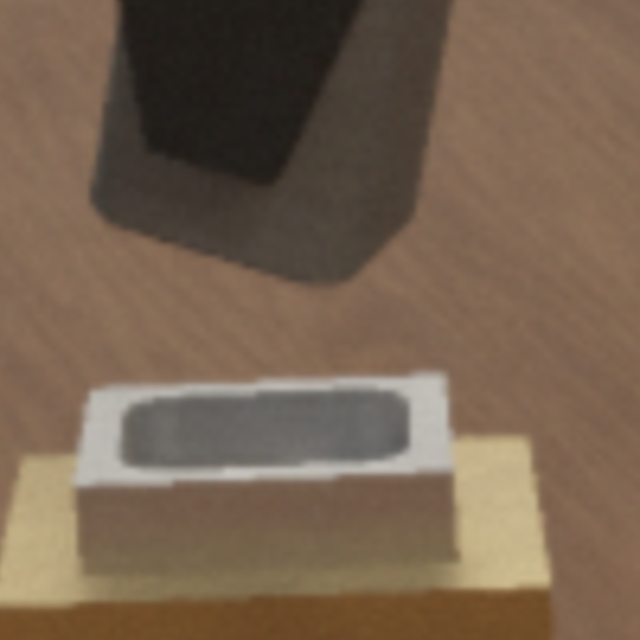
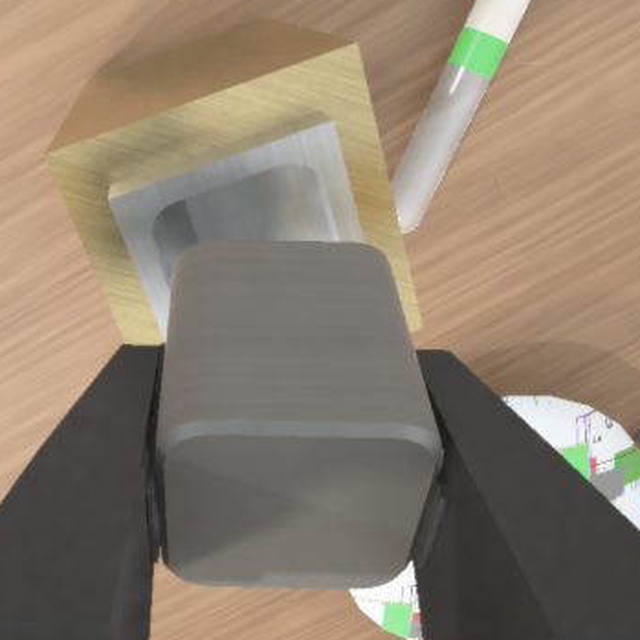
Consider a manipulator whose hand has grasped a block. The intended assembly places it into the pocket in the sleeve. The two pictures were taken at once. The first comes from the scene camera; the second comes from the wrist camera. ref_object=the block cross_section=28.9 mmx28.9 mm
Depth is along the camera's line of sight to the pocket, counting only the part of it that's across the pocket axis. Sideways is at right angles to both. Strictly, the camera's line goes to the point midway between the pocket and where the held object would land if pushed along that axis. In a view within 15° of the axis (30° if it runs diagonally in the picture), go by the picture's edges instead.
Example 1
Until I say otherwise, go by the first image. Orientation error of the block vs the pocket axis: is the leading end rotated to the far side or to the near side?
Far side
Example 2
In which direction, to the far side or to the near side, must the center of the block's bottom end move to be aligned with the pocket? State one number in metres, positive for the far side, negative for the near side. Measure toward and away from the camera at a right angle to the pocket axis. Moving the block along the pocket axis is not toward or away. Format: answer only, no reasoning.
-0.0002
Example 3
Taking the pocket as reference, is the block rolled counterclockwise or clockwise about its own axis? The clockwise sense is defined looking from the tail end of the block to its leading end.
Clockwise
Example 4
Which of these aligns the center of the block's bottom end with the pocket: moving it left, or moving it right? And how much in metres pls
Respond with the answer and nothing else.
Left, 0.0003 m
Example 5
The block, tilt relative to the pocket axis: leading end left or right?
Left
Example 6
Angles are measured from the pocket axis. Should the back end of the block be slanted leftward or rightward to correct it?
It should be slanted leftward.
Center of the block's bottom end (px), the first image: [252, 213]
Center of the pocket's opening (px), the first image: [264, 428]
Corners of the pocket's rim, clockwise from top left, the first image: [126, 397], [407, 385], [412, 461], [114, 473]
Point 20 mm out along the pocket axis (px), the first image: [251, 236]
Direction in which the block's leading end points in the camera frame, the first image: [-0.12, 0.96, 0.25]
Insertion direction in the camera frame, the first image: [0.08, 1.00, 0.05]
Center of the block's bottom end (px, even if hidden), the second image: [277, 322]
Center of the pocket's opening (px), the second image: [254, 265]
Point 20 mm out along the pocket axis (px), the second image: [272, 314]
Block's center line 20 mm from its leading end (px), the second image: [285, 430]
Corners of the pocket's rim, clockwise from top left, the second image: [140, 214], [315, 152], [359, 313], [199, 366]
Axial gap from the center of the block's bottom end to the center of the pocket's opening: 0.0224 m
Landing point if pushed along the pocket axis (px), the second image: [255, 266]
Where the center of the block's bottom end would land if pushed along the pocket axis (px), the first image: [267, 427]
